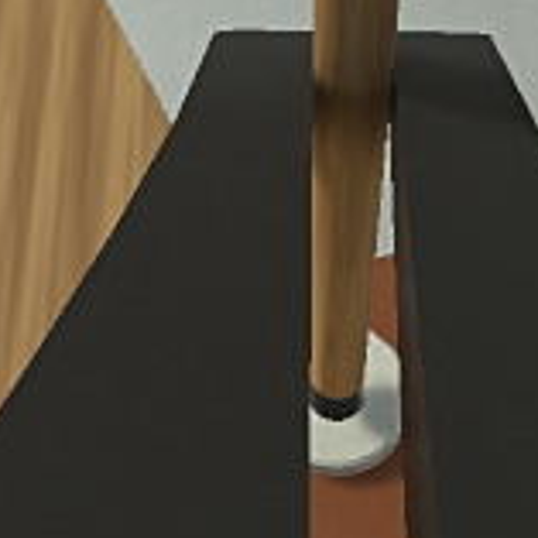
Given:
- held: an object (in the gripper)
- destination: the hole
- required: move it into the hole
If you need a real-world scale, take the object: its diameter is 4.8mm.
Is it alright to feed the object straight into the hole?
Yes. It's lined up and straight, so slide it straight in.
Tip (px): [337, 372]
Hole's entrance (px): [336, 391]
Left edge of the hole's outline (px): [306, 390]
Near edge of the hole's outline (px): [335, 421]
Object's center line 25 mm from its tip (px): [343, 257]
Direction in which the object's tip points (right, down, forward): [0.01, 0.53, 0.85]
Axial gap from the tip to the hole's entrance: 4.7 mm
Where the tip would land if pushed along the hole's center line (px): [336, 390]
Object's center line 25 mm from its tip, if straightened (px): [342, 257]
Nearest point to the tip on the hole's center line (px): [337, 373]
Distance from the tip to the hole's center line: 0.1 mm
